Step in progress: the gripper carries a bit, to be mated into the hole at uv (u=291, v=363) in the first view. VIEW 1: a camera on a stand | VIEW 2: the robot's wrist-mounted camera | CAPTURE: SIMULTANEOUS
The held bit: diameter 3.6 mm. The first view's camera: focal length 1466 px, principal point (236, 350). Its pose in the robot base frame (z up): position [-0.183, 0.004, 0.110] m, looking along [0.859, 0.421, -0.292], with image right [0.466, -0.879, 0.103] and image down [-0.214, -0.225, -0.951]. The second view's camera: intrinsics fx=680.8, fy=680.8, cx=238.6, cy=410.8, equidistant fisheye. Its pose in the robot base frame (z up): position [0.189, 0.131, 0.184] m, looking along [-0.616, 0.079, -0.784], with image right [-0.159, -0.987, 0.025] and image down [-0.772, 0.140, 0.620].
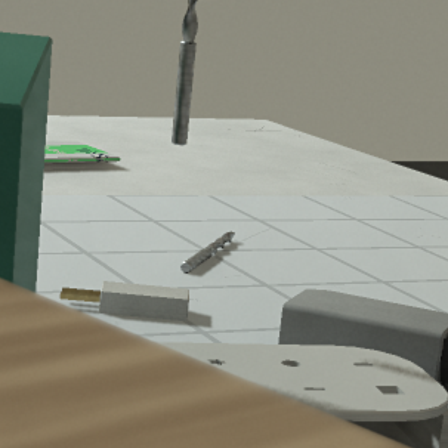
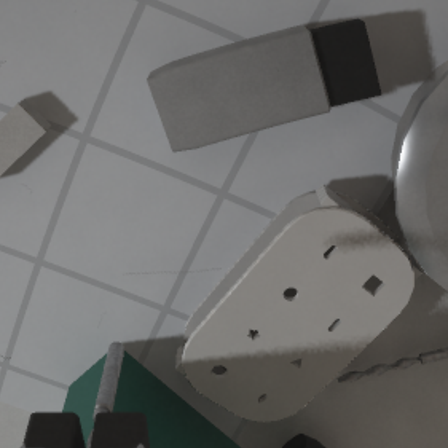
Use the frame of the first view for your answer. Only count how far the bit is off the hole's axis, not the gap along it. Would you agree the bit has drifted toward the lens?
No
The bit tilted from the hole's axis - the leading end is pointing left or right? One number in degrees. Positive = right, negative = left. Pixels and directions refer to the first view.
0.0
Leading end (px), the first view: (179, 144)
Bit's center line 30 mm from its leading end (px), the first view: (191, 11)
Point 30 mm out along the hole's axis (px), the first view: (307, 228)
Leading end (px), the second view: (117, 347)
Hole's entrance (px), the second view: (290, 294)
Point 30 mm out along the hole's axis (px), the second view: (301, 352)
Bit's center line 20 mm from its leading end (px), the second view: (105, 401)
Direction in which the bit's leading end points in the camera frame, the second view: [-0.03, -0.62, 0.78]
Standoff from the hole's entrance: 39.7 mm
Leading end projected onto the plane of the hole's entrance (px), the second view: (134, 269)
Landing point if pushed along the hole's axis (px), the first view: (163, 309)
